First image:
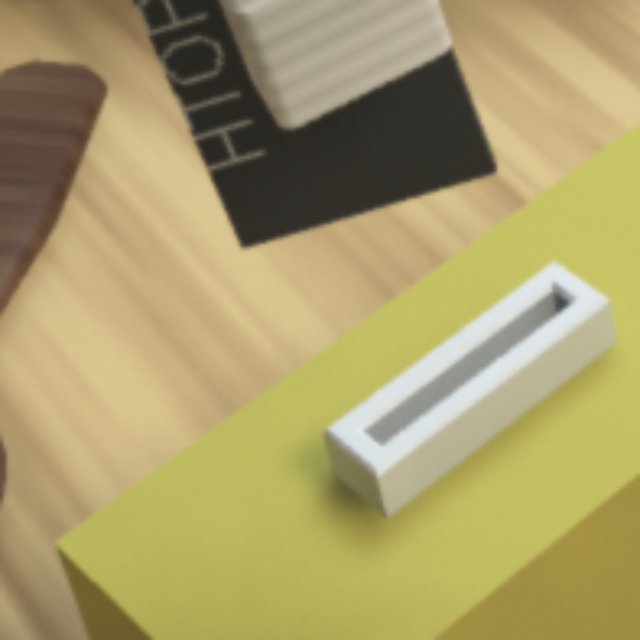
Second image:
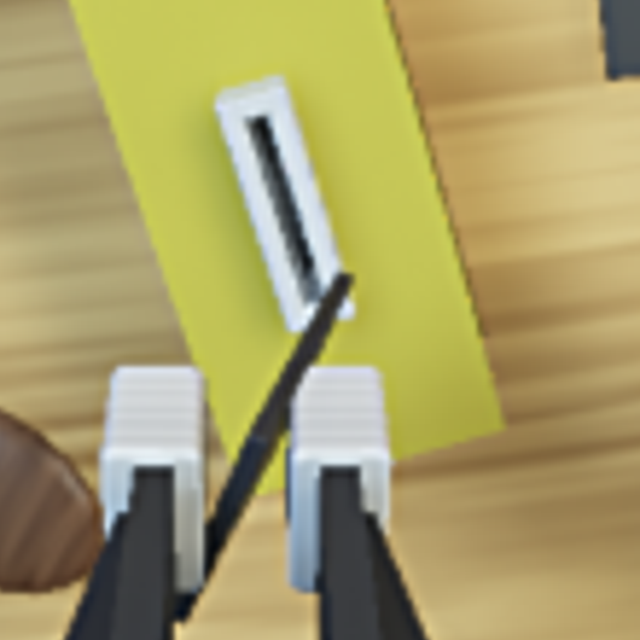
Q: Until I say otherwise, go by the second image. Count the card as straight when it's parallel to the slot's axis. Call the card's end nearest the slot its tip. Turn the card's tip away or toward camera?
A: away
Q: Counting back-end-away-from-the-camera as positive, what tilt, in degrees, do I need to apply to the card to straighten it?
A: -5 degrees
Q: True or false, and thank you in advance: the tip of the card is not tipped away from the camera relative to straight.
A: True
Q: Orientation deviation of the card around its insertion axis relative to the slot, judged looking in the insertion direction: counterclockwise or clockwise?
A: clockwise
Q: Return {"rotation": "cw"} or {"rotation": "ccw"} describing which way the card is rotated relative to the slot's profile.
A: {"rotation": "cw"}
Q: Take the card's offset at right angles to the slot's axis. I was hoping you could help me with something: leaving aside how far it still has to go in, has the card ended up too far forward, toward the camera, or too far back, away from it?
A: back
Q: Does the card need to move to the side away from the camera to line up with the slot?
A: No
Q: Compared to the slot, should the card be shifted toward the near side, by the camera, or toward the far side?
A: Toward the near side, 7 mm.
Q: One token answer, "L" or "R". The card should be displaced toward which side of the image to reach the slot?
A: L
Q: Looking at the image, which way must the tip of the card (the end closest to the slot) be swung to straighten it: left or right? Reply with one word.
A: left
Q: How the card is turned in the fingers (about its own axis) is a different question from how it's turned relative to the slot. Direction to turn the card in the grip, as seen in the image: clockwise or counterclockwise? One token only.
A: counterclockwise
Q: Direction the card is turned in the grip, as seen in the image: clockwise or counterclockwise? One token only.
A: clockwise
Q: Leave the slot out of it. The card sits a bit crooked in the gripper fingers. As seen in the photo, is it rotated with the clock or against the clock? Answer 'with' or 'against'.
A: with
